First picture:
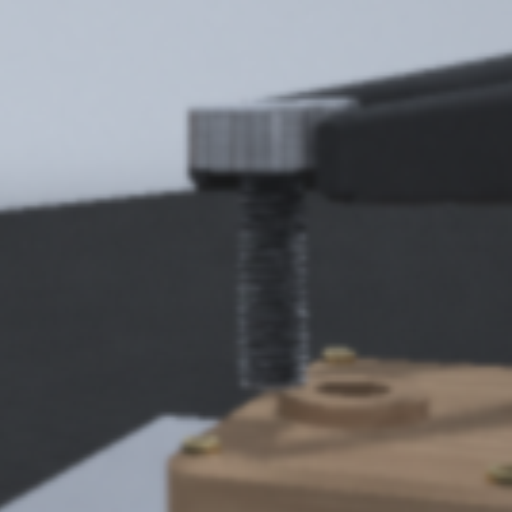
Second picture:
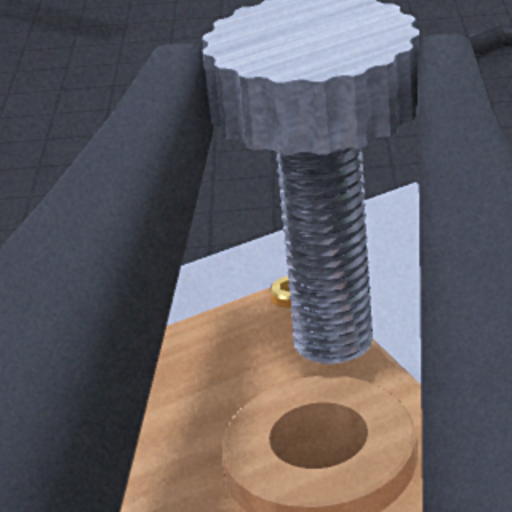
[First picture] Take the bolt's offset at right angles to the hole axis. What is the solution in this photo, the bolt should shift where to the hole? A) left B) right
B

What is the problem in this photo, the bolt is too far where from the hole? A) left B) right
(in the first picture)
A

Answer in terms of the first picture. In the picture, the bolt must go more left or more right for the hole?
More right

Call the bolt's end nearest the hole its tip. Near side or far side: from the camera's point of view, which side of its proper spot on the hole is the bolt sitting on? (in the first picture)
Near side

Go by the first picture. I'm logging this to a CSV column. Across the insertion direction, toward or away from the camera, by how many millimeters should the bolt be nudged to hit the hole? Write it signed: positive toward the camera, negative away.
-8.4
